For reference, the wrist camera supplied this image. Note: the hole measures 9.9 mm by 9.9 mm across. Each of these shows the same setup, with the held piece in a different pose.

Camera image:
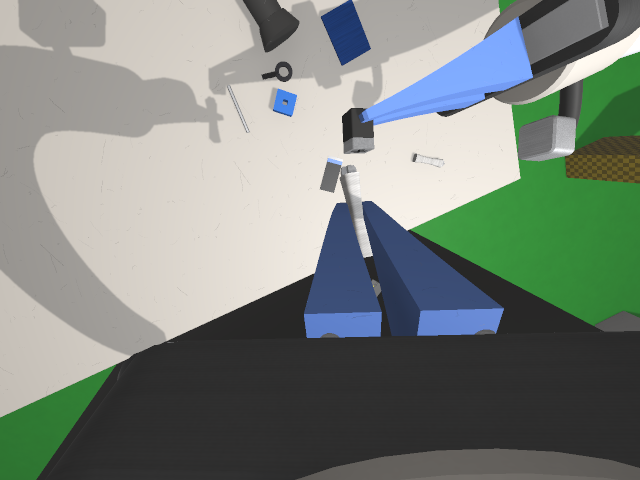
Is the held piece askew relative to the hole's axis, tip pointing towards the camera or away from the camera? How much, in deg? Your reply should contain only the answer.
away, 3°
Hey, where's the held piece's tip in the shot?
(347,166)
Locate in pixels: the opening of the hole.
(358,151)
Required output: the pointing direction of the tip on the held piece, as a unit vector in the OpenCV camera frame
[-0.18, -0.98, -0.02]
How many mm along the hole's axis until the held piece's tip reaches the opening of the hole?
9.3 mm

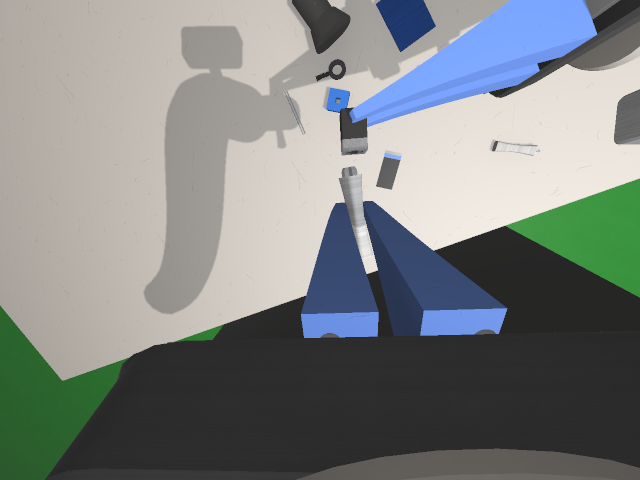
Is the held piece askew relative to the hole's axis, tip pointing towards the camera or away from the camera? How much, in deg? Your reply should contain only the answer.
towards, 6°
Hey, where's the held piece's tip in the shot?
(348,167)
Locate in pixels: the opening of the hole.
(354,152)
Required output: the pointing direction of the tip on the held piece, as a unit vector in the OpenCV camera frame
[-0.17, -0.97, -0.18]
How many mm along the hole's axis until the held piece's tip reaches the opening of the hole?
8.6 mm

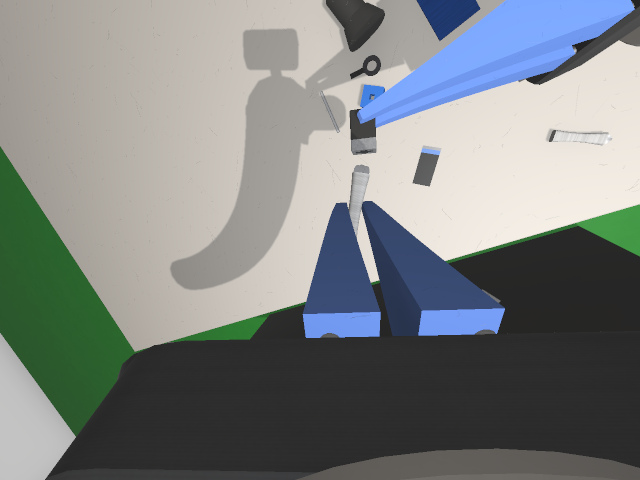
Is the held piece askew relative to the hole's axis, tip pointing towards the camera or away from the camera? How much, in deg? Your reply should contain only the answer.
away, 5°
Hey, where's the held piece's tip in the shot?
(362,166)
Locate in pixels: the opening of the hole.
(364,151)
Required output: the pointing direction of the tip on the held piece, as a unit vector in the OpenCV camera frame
[0.17, -0.98, -0.05]
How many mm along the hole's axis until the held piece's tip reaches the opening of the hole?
8.8 mm

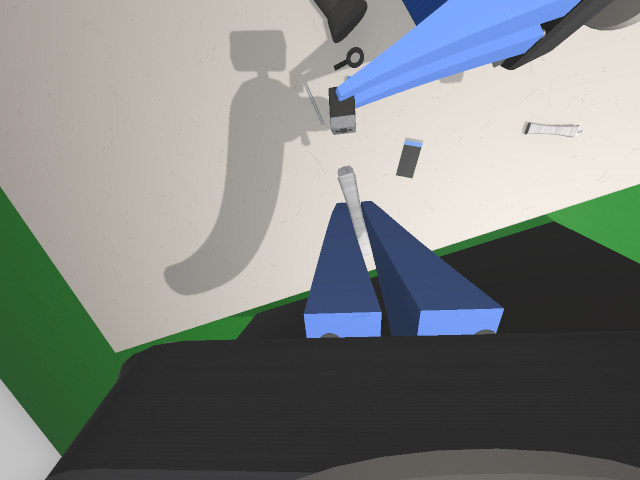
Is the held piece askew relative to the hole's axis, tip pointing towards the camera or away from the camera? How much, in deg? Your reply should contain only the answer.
away, 1°
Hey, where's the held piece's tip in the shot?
(344,167)
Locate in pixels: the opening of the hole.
(343,130)
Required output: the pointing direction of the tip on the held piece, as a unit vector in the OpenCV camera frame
[-0.26, -0.96, -0.05]
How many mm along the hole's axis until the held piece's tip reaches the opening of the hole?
22.8 mm

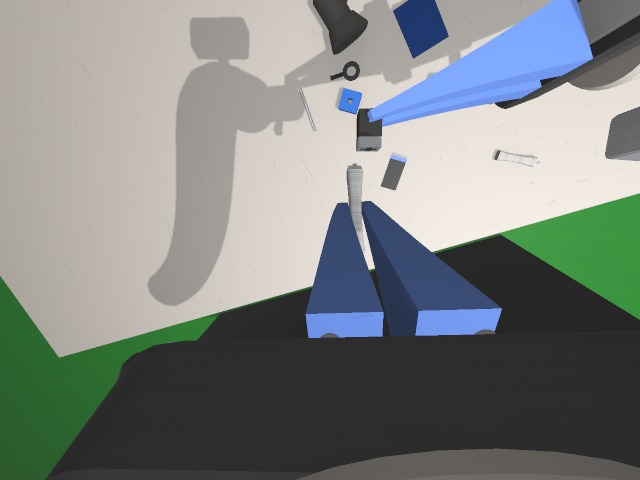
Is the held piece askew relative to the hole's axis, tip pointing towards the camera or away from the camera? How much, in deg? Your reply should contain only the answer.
away, 19°
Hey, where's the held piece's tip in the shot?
(354,166)
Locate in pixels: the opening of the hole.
(368,149)
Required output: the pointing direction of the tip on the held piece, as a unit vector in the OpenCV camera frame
[0.02, -0.97, 0.23]
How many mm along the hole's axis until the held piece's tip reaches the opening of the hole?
11.8 mm

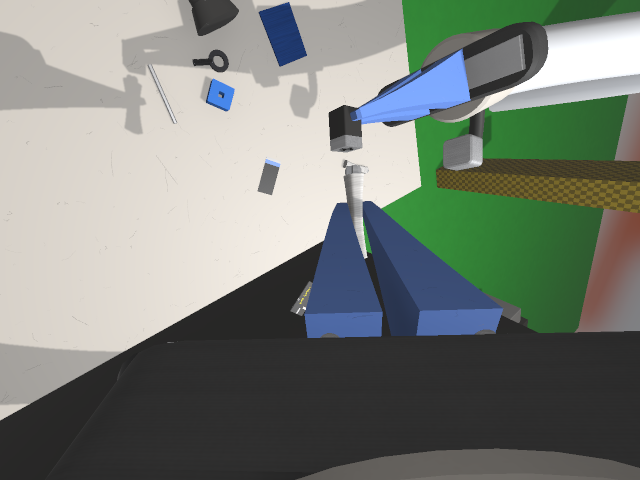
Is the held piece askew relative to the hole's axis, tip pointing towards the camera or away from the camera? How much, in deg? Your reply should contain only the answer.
0°
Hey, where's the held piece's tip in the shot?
(352,165)
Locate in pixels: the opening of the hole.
(346,149)
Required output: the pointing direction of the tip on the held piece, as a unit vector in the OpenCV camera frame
[-0.06, -0.99, -0.09]
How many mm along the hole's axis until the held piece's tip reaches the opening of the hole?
11.2 mm

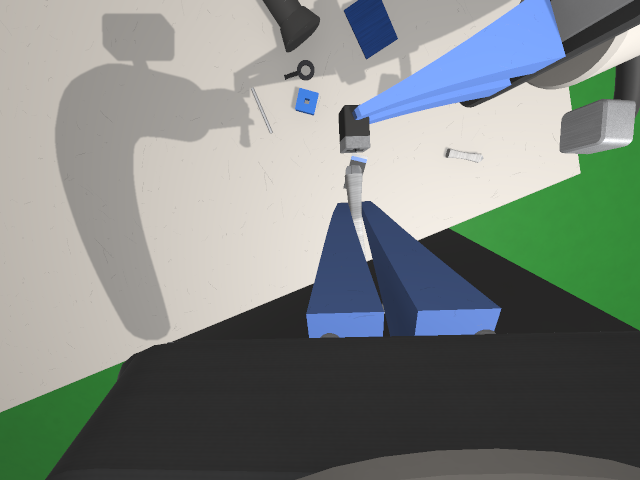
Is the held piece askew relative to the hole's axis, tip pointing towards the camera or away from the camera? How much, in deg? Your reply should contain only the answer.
0°
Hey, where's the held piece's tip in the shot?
(353,165)
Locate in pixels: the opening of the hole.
(354,150)
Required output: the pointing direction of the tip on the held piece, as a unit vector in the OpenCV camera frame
[-0.06, -0.99, -0.09]
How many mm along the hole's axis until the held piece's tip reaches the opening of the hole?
8.6 mm
